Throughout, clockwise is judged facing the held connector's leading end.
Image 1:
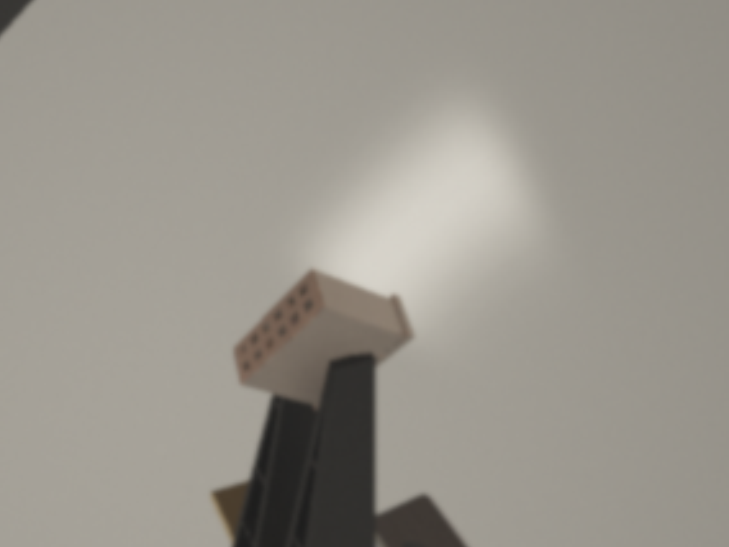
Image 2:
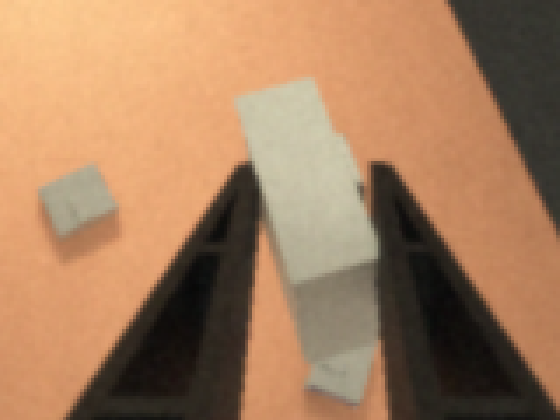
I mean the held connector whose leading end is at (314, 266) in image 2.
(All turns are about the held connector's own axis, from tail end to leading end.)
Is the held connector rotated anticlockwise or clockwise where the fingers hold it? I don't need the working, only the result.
Clockwise

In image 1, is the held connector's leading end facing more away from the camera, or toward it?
Toward

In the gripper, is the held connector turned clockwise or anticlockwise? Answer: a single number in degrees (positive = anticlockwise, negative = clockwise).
-17
